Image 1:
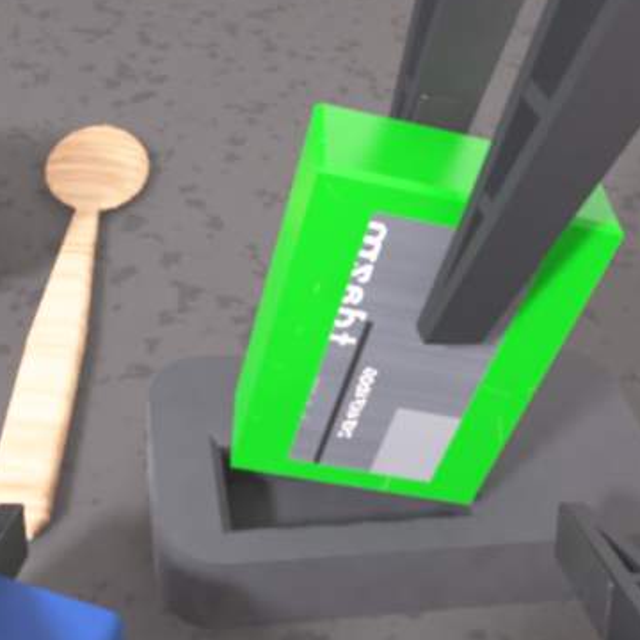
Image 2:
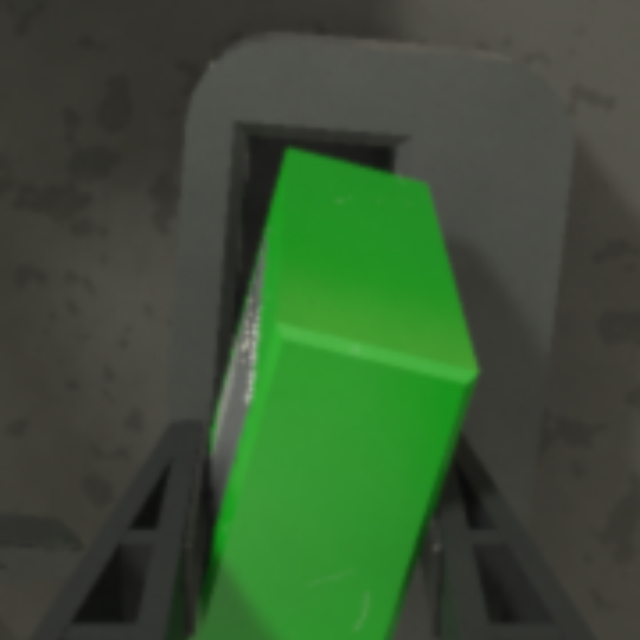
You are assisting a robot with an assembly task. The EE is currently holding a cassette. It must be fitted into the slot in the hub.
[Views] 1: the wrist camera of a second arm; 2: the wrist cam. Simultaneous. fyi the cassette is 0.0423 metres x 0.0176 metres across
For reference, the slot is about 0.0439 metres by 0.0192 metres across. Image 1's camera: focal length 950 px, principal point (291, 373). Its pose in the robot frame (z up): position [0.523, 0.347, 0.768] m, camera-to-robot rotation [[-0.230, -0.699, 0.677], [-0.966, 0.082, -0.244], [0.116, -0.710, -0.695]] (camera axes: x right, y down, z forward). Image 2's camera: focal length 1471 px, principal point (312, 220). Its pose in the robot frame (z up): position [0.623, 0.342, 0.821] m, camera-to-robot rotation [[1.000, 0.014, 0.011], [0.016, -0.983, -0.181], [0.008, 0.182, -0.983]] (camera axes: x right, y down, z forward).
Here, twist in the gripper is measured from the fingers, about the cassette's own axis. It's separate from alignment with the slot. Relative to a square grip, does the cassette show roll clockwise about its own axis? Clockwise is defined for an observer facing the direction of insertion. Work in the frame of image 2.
Yes

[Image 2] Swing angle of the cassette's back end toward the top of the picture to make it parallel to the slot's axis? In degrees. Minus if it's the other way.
+6.8

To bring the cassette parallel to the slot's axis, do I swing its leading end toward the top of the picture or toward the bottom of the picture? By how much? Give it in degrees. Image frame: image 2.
6.8° down

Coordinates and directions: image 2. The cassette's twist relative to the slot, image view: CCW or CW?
CW

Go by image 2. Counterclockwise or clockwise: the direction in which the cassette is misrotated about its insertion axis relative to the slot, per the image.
clockwise

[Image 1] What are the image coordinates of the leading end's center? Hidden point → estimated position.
(349, 451)

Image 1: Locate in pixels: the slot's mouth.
(345, 473)

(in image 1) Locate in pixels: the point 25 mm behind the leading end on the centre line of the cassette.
(391, 349)

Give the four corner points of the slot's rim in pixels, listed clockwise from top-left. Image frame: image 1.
(219, 439), (445, 429), (474, 508), (232, 524)

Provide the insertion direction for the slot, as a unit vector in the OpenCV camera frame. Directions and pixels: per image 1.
[-0.12, 0.71, 0.69]

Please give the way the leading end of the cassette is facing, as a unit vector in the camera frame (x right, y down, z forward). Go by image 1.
[-0.23, 0.71, 0.66]

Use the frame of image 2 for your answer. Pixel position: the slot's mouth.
(307, 310)

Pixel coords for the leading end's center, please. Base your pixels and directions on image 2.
(312, 320)

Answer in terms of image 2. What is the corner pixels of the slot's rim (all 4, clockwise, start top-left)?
(247, 136), (397, 149), (365, 476), (221, 465)

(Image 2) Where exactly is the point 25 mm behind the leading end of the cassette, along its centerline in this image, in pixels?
(312, 403)

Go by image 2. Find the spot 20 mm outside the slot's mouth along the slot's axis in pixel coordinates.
(308, 352)

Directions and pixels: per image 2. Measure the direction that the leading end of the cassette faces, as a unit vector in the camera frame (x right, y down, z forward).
[0.00, -0.30, 0.95]

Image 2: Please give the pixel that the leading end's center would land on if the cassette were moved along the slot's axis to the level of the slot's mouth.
(312, 309)

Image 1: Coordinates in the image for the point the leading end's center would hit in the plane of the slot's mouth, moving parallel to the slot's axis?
(344, 471)
